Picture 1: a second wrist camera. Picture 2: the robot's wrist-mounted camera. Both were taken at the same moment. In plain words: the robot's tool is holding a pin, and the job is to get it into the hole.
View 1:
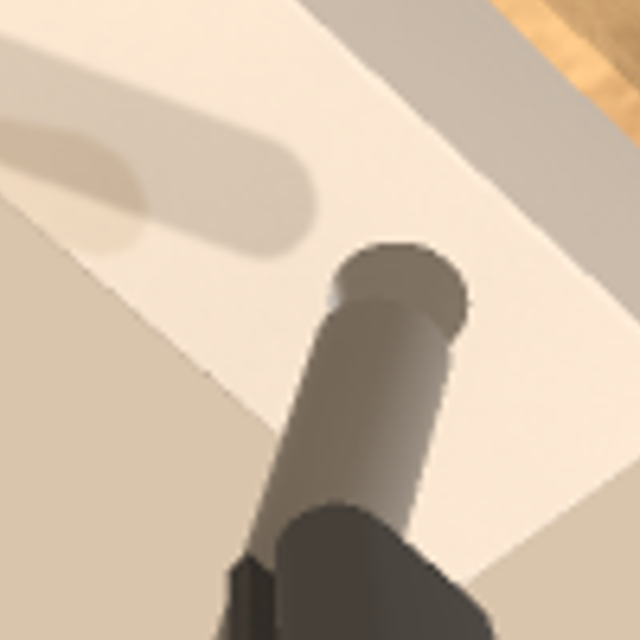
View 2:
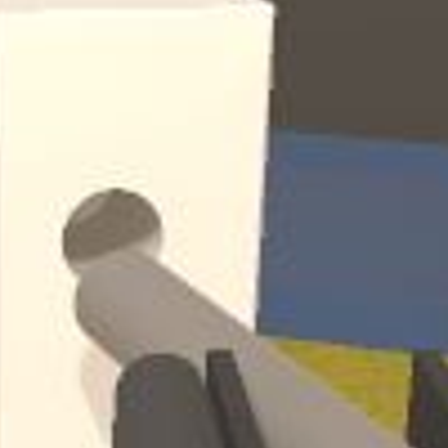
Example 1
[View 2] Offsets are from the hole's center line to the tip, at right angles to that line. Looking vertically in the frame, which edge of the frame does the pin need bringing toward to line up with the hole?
The top edge

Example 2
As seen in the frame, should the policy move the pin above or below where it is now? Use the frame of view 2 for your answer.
Above

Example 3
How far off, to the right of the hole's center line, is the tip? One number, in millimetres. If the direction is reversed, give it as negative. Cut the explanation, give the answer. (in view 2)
-1.4

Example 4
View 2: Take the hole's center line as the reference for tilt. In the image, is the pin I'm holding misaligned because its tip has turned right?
No
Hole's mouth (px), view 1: [397, 303]
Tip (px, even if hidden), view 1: [383, 348]
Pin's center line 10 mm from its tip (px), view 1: [349, 463]
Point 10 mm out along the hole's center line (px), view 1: [388, 394]
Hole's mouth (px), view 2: [112, 239]
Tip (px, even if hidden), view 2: [118, 295]
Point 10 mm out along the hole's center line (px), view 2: [140, 276]
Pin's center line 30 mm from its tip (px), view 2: [297, 441]
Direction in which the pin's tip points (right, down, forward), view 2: [-0.32, -0.40, 0.86]
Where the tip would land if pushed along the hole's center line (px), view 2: [95, 262]
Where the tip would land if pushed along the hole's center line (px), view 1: [392, 270]
